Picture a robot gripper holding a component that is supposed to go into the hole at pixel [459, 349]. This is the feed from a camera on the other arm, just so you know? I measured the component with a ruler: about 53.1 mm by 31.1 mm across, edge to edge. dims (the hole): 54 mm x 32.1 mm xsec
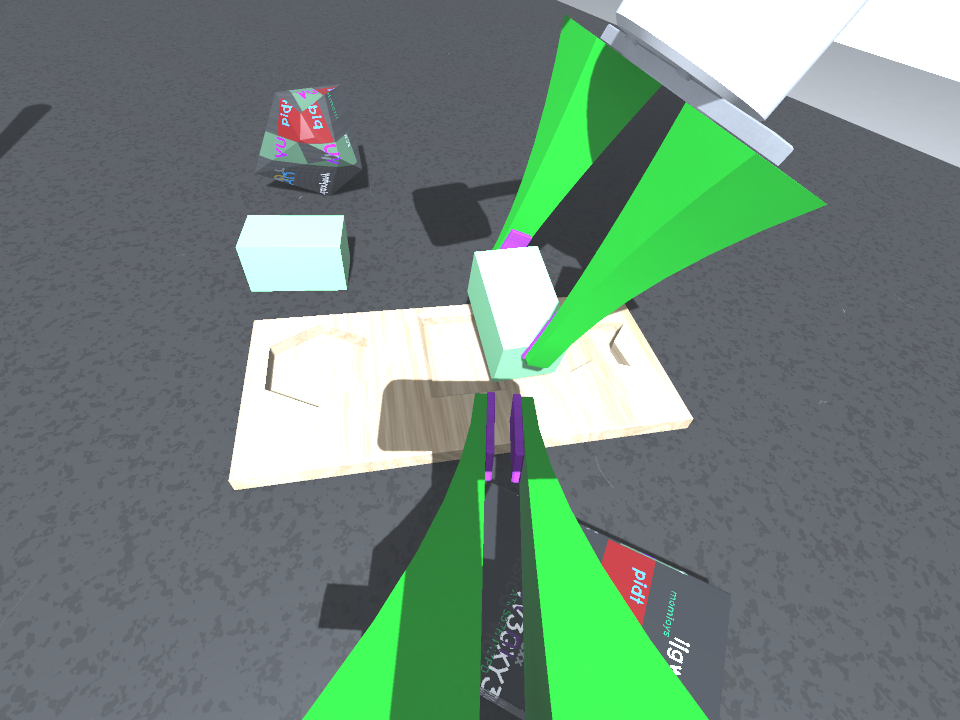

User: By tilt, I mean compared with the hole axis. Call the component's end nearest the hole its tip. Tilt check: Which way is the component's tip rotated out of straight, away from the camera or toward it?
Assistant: The tip is rotated 13° away from the camera.
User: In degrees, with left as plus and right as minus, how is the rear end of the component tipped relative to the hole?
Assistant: -4°
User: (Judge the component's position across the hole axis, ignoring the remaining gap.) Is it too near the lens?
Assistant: No
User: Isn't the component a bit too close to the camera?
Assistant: No
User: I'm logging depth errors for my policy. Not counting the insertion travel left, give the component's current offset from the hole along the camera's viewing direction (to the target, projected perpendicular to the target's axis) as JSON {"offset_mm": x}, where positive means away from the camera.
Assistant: {"offset_mm": 5.6}
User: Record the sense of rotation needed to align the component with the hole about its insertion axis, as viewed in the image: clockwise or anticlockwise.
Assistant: clockwise
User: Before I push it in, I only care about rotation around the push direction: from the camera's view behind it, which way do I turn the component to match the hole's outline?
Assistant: Clockwise
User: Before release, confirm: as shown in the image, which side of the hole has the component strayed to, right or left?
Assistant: Right
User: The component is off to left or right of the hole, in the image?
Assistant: Right
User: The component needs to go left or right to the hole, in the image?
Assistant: Left
